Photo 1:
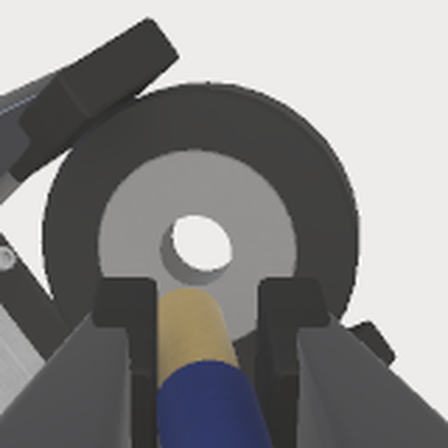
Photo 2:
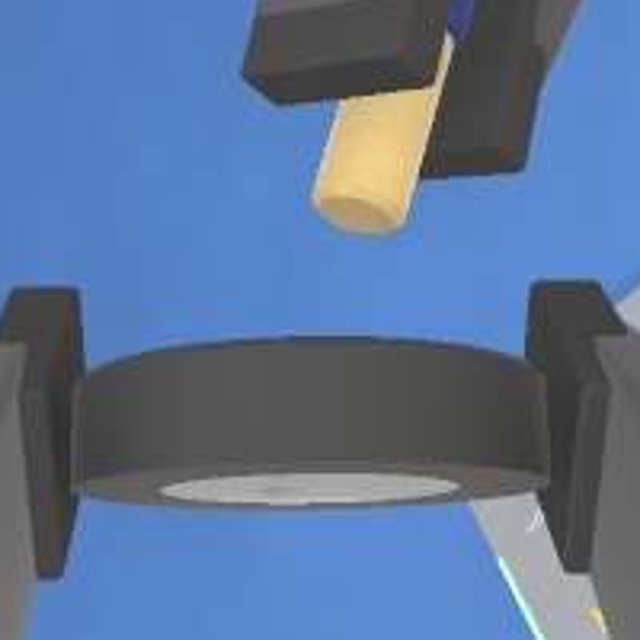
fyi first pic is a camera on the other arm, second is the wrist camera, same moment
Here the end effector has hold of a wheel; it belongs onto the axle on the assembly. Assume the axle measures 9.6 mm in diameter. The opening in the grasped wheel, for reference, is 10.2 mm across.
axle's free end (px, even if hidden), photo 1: (185, 319)
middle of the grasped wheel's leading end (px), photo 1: (195, 251)
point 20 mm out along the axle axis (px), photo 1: (171, 260)
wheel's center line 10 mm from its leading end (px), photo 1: (205, 237)
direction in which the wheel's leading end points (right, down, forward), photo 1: [-0.18, 0.27, -0.95]
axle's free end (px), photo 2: (356, 215)
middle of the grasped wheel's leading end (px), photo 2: (307, 384)
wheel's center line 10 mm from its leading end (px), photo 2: (309, 486)
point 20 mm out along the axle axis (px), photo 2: (301, 402)
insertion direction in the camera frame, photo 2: [0.28, -0.91, 0.31]
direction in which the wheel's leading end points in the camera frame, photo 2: [-0.01, -0.98, 0.21]
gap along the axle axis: 16.9 mm
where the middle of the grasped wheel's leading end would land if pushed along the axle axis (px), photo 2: (351, 231)
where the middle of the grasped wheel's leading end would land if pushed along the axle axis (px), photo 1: (209, 300)

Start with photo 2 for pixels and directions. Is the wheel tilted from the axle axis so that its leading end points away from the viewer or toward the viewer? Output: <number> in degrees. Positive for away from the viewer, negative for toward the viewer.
-5.9

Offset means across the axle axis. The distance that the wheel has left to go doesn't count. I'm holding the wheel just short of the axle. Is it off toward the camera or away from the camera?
It's off away from the camera.

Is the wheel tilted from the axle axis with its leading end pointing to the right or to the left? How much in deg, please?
17.1 deg left

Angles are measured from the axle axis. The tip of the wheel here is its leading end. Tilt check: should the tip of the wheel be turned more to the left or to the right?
right
